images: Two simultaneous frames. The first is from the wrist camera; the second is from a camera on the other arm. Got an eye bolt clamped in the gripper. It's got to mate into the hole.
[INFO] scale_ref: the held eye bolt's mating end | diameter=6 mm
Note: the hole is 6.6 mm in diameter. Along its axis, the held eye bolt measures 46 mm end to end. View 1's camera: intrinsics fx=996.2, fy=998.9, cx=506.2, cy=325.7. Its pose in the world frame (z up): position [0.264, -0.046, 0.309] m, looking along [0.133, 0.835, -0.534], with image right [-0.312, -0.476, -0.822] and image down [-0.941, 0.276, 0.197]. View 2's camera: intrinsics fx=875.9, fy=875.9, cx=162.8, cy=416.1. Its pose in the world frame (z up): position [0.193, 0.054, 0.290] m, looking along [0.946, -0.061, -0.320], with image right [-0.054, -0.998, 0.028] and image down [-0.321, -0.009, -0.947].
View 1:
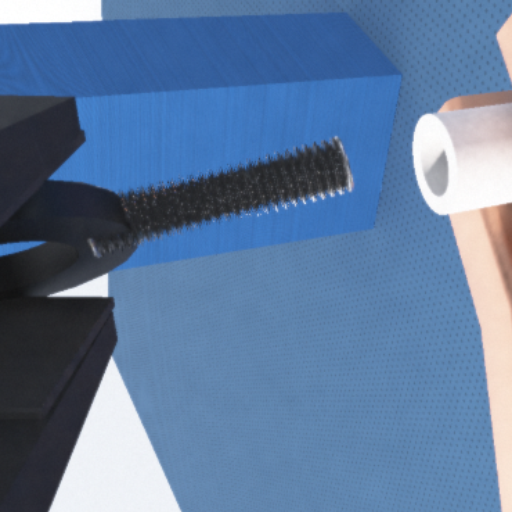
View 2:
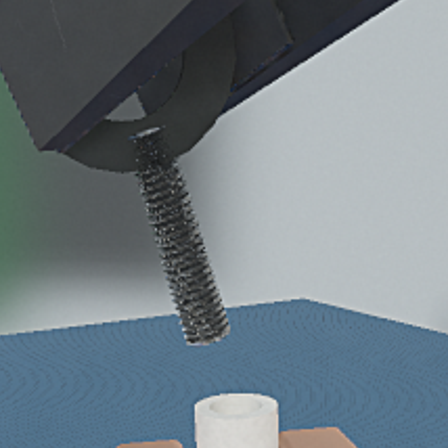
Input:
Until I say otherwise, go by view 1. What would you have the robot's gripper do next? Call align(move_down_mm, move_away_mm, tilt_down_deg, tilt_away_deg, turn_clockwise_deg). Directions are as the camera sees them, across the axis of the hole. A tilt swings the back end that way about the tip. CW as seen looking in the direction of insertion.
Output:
align(1.5, -3.4, -5, -13, 0)
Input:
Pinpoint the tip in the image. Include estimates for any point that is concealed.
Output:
(345, 163)
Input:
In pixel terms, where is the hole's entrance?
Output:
(434, 164)
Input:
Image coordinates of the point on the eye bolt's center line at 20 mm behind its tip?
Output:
(147, 213)
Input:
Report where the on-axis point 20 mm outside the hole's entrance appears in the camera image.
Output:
(243, 195)
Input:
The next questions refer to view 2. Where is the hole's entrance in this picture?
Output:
(235, 405)
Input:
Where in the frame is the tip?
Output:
(208, 337)
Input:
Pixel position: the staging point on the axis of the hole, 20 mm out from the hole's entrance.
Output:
(229, 243)
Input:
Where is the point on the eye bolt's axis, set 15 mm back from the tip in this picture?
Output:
(173, 220)
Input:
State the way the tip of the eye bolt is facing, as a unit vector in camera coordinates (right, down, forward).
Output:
[0.30, 0.90, 0.33]
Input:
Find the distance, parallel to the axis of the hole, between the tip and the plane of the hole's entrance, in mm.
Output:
8.3 mm
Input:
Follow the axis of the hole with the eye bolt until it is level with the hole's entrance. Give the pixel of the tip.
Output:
(212, 401)
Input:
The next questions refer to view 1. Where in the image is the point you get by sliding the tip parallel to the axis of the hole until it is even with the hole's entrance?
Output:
(419, 152)
